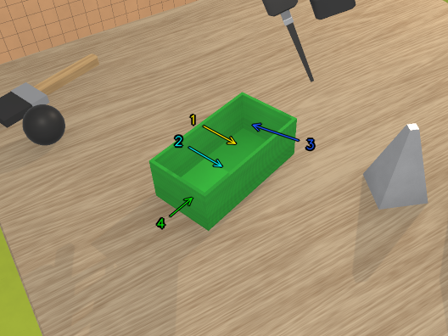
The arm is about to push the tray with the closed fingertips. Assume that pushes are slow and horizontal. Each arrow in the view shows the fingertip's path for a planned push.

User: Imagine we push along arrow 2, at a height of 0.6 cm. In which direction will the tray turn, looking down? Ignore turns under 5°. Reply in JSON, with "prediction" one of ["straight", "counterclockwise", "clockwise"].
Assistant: {"prediction": "straight"}
